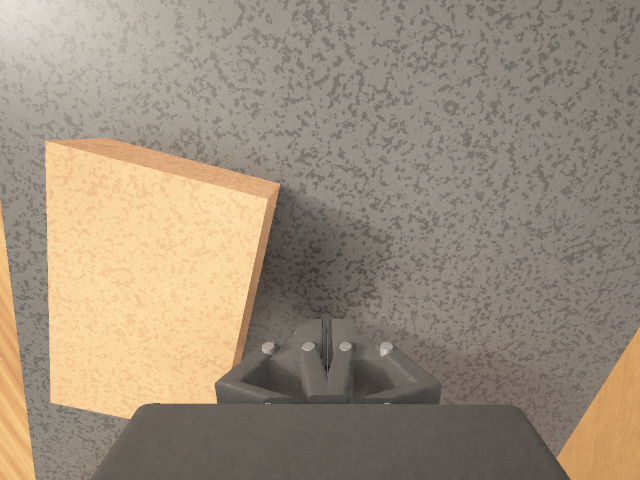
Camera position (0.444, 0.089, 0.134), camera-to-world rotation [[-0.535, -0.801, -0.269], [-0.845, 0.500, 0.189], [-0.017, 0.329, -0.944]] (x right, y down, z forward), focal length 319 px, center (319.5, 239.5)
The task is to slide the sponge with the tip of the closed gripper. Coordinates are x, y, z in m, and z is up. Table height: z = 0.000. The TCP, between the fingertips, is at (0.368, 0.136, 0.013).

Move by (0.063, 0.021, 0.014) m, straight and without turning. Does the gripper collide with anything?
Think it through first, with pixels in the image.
Path of the gripper's tip: (327, 338) to (186, 263)
Height above the table: 0.013 m to 0.027 m
After 0.015 m, a finger hits the sponge at (240, 323).
Answer: Yes.

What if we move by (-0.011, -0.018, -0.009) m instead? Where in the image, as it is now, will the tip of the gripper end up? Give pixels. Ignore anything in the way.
(370, 326)
